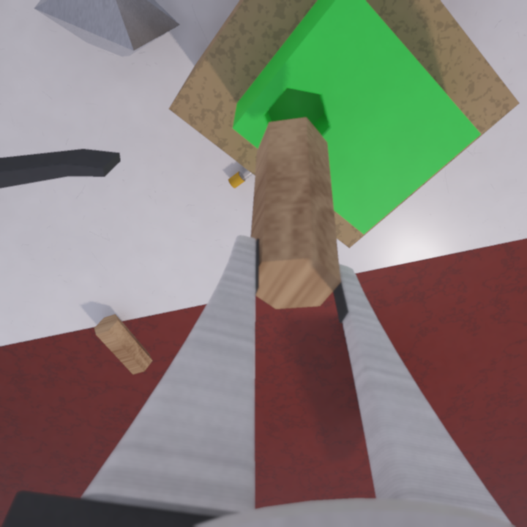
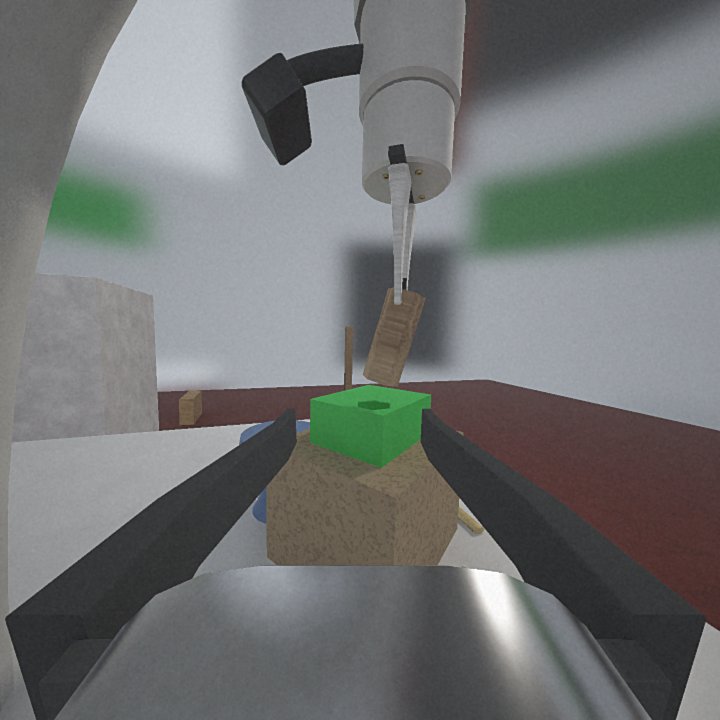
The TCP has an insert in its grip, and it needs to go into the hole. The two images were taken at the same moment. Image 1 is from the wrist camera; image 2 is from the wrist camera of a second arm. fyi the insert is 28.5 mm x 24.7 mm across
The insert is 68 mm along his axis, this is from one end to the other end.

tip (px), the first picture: (291, 146)
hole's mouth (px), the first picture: (297, 121)
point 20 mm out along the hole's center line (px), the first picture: (300, 137)
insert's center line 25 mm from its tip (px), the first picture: (292, 188)
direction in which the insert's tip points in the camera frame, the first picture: [0.02, -0.78, 0.62]
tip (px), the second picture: (379, 380)
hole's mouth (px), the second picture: (373, 404)
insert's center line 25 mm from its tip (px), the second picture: (389, 349)
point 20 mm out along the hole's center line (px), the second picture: (374, 379)
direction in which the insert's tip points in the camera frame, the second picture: [-0.28, 0.95, 0.11]
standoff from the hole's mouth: 20 mm
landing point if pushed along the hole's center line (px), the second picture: (378, 405)
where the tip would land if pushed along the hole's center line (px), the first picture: (289, 129)

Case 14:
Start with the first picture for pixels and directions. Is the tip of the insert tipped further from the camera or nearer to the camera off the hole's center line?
nearer

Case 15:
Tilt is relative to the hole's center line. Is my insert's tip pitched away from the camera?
No.

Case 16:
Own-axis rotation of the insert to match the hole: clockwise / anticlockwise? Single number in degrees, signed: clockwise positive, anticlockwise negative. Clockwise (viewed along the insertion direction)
+20

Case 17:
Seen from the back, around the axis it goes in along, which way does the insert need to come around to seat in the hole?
Clockwise

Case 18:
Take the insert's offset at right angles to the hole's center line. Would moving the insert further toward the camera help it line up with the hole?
Yes

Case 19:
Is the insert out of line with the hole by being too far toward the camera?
No

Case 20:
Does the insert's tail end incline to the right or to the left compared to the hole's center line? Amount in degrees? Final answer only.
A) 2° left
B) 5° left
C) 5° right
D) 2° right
B

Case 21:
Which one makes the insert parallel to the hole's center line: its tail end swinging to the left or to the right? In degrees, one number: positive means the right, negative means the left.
+5

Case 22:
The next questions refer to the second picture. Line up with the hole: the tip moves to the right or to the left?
left

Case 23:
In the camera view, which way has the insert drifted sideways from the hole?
To the right
